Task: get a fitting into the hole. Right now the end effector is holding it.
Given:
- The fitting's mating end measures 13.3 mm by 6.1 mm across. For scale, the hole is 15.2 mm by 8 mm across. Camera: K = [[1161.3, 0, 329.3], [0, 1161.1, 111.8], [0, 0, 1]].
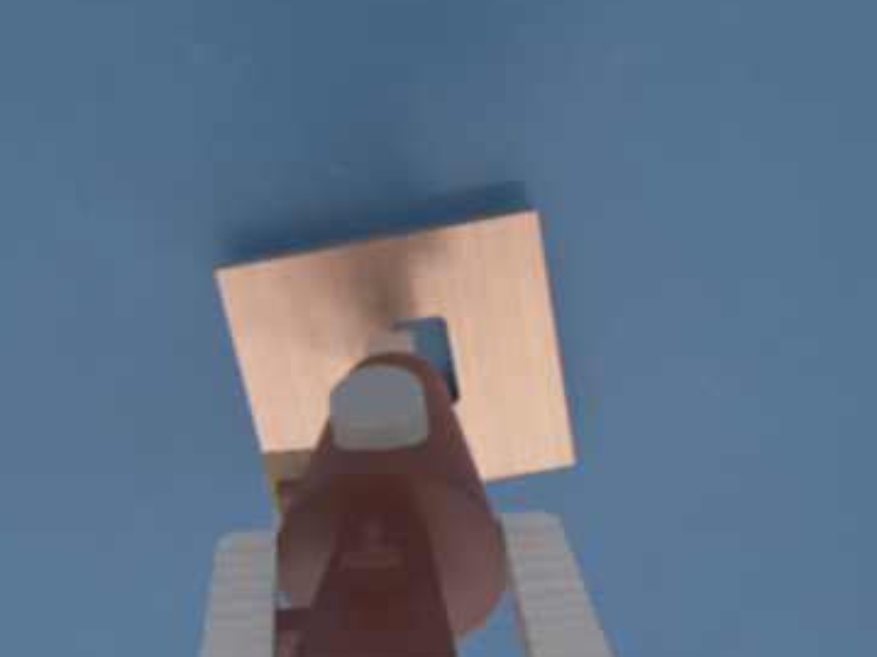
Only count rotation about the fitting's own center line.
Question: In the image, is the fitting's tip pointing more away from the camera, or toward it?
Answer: Away
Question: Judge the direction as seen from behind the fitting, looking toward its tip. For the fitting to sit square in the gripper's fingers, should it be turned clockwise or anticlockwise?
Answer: Clockwise
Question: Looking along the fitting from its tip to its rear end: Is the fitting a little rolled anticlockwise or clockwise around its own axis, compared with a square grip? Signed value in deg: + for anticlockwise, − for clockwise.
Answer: -5
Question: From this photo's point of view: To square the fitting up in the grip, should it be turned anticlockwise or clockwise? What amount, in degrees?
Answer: Clockwise, 5°
